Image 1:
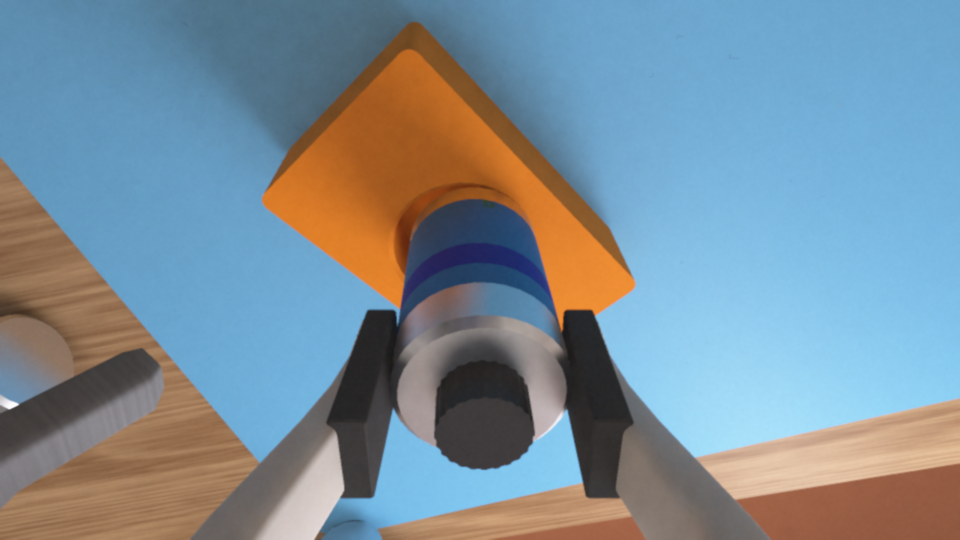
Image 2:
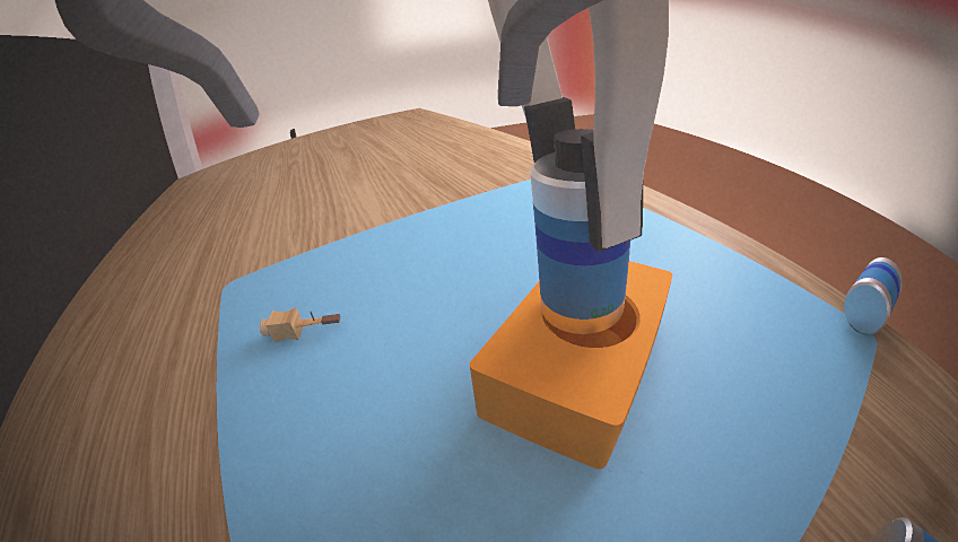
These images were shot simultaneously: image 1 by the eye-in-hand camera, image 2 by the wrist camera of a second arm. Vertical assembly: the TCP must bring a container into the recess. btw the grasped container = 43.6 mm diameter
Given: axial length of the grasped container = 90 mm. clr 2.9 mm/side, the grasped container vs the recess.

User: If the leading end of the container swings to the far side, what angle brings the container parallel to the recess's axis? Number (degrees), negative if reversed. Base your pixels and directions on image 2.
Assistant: -3
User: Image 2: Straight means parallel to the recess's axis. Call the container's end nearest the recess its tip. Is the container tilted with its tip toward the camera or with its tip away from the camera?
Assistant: It's tilted 3° with its tip away from the camera.
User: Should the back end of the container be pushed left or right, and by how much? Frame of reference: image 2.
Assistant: Right, 3°
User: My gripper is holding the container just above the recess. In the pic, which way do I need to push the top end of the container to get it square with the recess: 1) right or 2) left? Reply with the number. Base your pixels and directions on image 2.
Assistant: 1
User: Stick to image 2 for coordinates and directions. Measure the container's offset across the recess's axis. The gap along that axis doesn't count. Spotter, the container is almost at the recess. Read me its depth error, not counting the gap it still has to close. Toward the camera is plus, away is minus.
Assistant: -1.1 mm
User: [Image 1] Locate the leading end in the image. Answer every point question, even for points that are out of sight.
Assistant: (472, 243)
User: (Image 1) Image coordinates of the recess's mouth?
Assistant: (462, 249)
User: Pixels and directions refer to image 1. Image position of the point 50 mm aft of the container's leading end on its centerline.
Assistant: (477, 326)
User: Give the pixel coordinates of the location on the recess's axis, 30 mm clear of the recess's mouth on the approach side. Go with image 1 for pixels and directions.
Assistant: (465, 300)
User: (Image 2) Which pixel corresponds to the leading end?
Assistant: (582, 307)
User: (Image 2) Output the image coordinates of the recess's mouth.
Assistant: (591, 312)
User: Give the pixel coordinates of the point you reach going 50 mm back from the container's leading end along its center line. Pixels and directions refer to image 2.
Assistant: (583, 222)
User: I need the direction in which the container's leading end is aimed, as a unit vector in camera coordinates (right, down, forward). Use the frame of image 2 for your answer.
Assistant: [0.16, 0.80, 0.58]
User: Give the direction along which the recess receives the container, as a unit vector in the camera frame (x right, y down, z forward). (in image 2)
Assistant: [0.09, 0.83, 0.56]
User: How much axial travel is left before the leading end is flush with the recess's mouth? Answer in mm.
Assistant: 1.9 mm
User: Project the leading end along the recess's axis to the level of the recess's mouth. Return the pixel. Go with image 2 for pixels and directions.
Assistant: (582, 309)
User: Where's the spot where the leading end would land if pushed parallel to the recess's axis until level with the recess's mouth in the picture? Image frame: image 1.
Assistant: (472, 240)
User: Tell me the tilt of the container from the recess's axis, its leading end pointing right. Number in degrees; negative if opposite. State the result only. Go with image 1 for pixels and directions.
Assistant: 1
